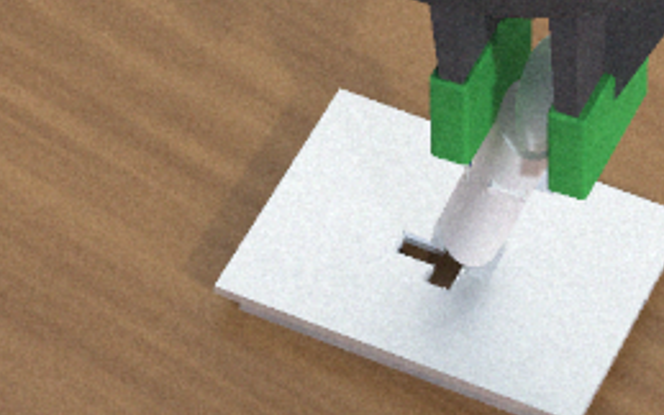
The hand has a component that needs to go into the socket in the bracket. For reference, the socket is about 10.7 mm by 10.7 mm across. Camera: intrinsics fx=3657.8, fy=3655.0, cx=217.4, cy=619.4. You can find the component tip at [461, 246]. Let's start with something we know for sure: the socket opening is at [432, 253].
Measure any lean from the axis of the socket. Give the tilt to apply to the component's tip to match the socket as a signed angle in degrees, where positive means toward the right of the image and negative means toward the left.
+14°
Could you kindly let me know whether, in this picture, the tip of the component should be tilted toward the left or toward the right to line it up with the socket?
The tip should be tilted toward the right.
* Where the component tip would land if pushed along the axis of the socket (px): [459, 263]
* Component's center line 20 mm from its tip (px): [502, 174]
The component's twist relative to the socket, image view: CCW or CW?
CCW
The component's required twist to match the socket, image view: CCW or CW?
CW
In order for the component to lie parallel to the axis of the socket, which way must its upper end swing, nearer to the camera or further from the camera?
Further
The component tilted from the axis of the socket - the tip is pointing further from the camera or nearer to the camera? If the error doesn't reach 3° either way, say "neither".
Further
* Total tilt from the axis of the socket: 15°
